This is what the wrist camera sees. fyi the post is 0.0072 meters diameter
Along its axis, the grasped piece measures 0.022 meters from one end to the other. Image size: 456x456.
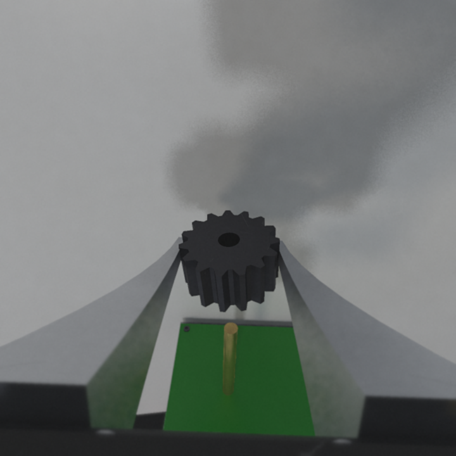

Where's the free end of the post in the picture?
(230, 328)

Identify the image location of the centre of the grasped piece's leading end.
(231, 274)

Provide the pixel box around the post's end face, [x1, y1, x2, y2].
[224, 322, 237, 334]

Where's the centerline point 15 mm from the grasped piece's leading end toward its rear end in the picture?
(229, 251)

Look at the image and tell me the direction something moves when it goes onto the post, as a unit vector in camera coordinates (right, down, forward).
[-0.02, 0.78, 0.62]

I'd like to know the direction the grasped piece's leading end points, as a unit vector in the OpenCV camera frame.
[0.06, 0.78, 0.62]

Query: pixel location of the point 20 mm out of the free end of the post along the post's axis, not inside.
(232, 303)

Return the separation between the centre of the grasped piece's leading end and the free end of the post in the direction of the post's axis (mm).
37.8

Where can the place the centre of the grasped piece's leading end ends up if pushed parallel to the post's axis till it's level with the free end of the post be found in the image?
(229, 323)

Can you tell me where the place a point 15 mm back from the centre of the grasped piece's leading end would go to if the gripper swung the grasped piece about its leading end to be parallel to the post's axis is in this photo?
(232, 251)

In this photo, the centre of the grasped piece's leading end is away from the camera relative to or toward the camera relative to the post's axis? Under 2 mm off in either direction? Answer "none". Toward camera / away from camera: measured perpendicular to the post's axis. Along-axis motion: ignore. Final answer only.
Away

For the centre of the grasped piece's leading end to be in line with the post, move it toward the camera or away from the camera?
Toward
